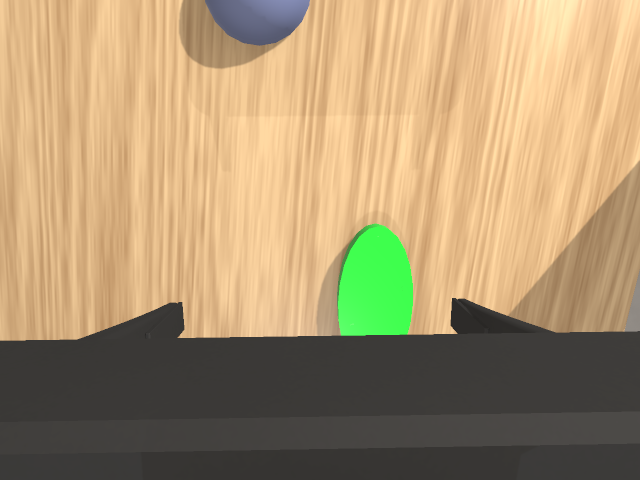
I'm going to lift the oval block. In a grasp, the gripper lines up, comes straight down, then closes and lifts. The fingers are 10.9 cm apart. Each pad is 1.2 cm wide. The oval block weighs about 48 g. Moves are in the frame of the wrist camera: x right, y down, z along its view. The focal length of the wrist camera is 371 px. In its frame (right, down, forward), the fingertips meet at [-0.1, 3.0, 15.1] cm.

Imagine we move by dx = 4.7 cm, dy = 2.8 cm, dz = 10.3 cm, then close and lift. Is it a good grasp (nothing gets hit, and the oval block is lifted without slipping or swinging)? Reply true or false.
true

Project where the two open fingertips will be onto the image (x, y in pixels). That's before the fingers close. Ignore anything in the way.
[307, 326] and [466, 324]

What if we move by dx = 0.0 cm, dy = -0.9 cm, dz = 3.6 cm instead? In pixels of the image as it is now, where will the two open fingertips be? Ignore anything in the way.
[210, 282] and [425, 279]

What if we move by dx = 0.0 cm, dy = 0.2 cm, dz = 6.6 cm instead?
[225, 296] and [411, 293]
